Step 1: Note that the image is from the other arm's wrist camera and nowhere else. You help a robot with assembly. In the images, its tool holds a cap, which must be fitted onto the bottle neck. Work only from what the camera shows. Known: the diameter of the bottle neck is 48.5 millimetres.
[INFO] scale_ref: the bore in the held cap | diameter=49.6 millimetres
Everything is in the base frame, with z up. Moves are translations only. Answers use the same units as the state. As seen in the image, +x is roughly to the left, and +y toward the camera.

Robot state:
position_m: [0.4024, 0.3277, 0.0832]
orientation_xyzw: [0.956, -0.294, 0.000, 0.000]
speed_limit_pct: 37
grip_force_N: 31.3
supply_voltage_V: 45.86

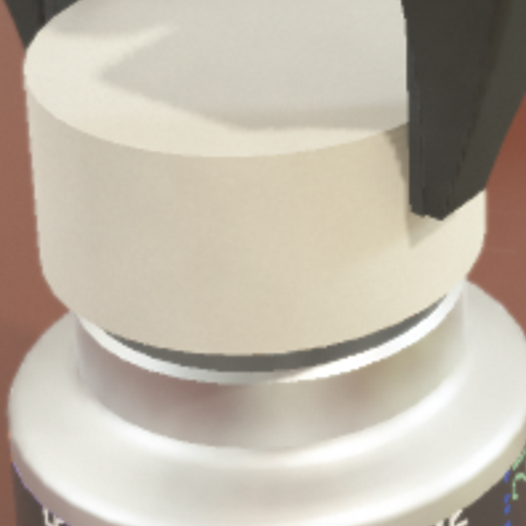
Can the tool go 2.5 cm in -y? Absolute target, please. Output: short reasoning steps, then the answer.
Now at [0.4024, 0.3277, 0.0832]
Move by [0.0000, -0.0250, 0.0000]
x: 0.4024 + 0.0000 = 0.4024
y: 0.3277 - 0.0250 = 0.3027
z: 0.0832 + 0.0000 = 0.0832
Final answer: [0.4024, 0.3027, 0.0832]
